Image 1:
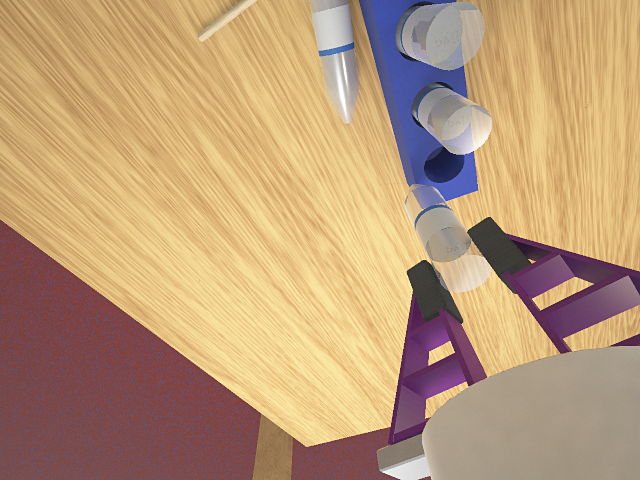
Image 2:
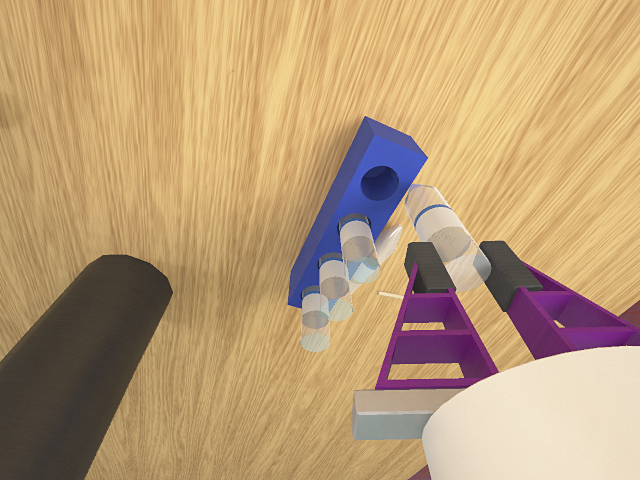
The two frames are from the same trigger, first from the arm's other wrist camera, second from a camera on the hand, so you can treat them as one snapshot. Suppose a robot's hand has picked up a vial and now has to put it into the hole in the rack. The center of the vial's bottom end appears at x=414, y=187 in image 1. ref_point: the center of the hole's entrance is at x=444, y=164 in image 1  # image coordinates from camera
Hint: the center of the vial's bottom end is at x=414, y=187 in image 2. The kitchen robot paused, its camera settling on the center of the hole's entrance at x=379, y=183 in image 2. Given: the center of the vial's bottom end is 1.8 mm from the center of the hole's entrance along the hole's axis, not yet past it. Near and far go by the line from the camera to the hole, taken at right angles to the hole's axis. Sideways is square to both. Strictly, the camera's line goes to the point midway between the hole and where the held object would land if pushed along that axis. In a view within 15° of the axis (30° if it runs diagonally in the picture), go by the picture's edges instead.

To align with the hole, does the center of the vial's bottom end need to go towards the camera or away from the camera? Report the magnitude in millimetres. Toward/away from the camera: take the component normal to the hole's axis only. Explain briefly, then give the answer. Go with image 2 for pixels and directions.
Image 2: tip at x=414, y=187, hole at x=379, y=183
Image 1: tip at x=414, y=187, hole at x=444, y=164
Let g be the gap along the axis, d the offset away from image 2's camera, and s the offset to the right in image 2
s ≈ 16.7 mm
In image 2 it looks 9.6 mm out along the axis: 0.47 g + 0.88 d - 0.08 s = 9.6
In image 1 it looks -1.0 mm out along the axis: 0.51 g - 0.75 d + 0.41 s = -1.0
Solving: g = 1.6 mm, d = 11.6 mm
Answer: 11.6 mm towards
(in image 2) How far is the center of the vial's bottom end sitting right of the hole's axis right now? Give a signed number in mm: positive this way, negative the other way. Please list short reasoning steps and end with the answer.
Tip at x=414, y=187, hole at x=379, y=183
Gap along the axis ≈ 1.8 mm
Pushed straight in, it lands at x=413, y=185
Its miss has a component of 29.3 px right
Scale that way ≈ 1.76 px/mm
Offset = 29.3 / 1.76 = 16.6 mm
Answer: 16.6
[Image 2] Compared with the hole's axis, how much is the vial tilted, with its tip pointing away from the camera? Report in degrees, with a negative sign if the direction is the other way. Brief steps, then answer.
If it were straight, the vial would be seen about 31° from end-on
It's seen about 31° from end-on
Its back end leans 31 - 31 = 0°
Answer: 0
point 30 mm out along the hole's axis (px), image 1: x=465, y=188
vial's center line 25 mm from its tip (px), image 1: x=426, y=208
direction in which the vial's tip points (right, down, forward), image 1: [-0.01, -0.58, 0.81]
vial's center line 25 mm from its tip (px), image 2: x=426, y=208
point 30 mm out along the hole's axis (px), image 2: x=389, y=209
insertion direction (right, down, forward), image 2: [-0.01, -0.58, 0.81]
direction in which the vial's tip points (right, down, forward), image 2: [-0.01, -0.58, 0.81]
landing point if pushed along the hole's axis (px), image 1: x=413, y=186
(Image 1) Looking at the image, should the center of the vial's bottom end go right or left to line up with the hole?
right
